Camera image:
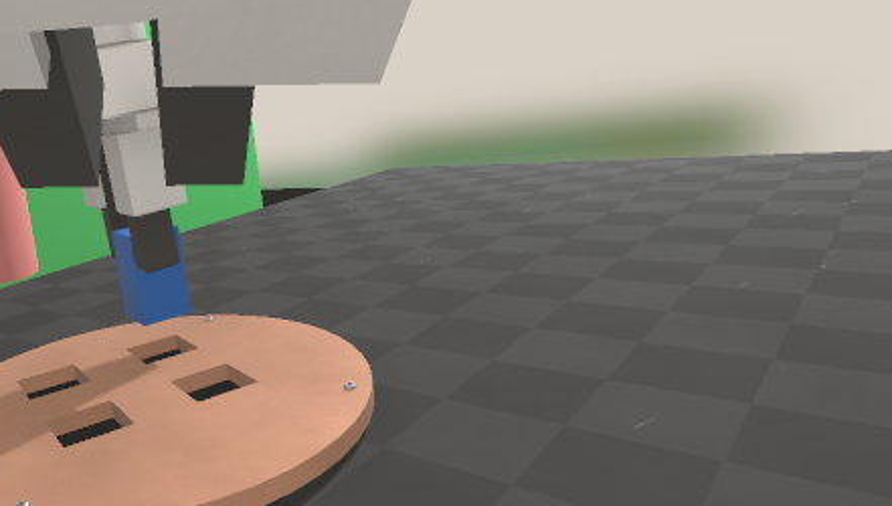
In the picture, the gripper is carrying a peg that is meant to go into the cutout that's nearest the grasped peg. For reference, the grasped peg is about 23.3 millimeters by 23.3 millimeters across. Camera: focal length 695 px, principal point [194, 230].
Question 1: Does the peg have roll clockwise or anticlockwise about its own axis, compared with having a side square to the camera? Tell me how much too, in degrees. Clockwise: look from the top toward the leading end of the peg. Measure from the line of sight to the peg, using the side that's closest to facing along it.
Anticlockwise, 20°

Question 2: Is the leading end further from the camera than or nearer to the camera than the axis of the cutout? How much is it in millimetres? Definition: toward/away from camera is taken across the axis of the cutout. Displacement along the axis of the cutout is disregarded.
Hard to tell from this view: somewhere between 8.0 mm nearer and 4.0 mm further. A closer look or another angle would help.

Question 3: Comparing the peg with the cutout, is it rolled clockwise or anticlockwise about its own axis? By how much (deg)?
0°
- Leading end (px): [158, 313]
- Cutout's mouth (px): [161, 348]
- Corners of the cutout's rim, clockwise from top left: [125, 349], [175, 334], [199, 348], [146, 364]
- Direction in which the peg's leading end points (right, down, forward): [0.15, 0.97, 0.18]
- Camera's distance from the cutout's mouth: 33.1 cm
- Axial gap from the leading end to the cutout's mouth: 17.2 mm
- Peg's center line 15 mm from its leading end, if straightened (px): [153, 282]
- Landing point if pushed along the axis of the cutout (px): [163, 349]
